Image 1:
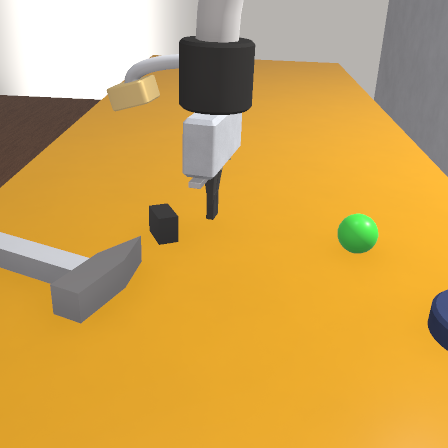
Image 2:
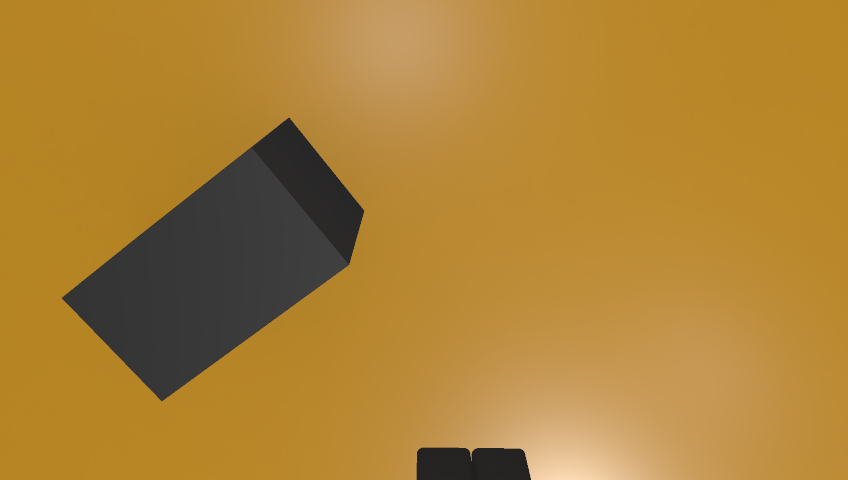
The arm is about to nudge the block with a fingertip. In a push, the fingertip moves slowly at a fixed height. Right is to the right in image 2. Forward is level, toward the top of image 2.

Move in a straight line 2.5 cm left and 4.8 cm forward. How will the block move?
It slides, and turns counterclockwise by about 40° (seen from above).

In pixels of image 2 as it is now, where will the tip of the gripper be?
(319, 209)

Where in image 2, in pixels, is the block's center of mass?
(229, 249)

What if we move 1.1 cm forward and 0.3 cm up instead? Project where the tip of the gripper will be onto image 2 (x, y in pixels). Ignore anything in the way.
(472, 426)
